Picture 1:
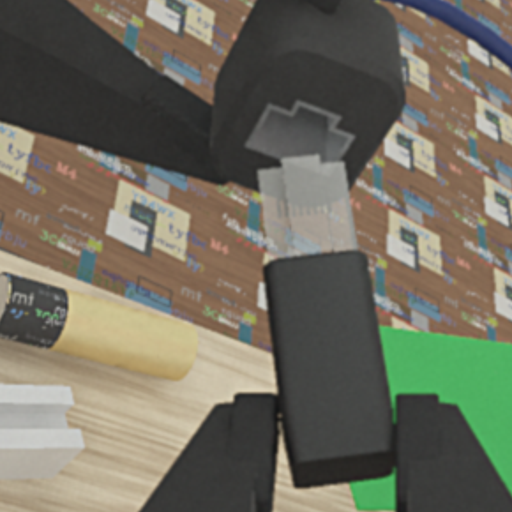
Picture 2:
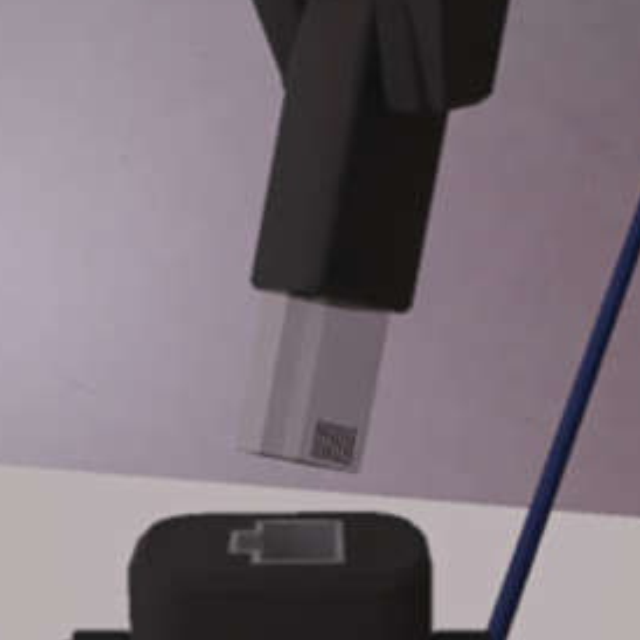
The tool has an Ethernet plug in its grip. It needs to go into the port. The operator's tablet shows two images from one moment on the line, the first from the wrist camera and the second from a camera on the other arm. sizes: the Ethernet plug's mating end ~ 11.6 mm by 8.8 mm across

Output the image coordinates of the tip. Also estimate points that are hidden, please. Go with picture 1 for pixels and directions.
x=301, y=178
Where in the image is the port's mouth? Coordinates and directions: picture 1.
x=299, y=141
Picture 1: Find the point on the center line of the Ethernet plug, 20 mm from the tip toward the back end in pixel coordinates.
x=319, y=307
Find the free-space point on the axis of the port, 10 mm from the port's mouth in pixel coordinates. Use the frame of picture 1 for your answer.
x=300, y=188
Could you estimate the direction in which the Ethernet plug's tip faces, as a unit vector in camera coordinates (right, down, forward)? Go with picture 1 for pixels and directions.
[-0.15, -0.88, 0.45]
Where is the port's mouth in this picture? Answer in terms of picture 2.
x=298, y=541
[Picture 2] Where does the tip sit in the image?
x=298, y=461
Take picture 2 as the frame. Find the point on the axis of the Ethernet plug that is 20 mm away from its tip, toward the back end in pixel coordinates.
x=338, y=247
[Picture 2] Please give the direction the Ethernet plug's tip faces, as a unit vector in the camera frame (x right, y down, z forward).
[-0.19, 0.98, 0.07]
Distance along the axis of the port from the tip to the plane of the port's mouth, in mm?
7.7 mm
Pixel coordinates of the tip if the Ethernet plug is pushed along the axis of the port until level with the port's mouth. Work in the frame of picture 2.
x=299, y=540
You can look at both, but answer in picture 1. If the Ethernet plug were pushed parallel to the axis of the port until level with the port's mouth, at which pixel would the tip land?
x=300, y=142
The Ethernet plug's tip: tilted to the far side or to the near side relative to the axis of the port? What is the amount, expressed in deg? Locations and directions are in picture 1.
16 degrees to the near side
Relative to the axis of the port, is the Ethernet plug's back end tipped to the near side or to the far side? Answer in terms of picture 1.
Far side
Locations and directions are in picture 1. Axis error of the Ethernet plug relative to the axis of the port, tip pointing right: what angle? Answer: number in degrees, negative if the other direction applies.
-6
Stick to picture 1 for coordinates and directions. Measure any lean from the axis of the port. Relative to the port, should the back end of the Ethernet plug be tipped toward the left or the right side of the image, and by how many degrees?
Toward the left side, 6 degrees
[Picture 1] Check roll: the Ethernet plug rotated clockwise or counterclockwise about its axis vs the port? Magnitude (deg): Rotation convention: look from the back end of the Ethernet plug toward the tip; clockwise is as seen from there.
28 degrees counterclockwise
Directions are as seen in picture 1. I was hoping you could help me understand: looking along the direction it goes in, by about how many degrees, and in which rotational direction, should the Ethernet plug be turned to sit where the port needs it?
28° clockwise
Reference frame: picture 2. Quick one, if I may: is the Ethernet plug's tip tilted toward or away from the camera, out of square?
Toward
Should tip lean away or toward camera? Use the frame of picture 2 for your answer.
away
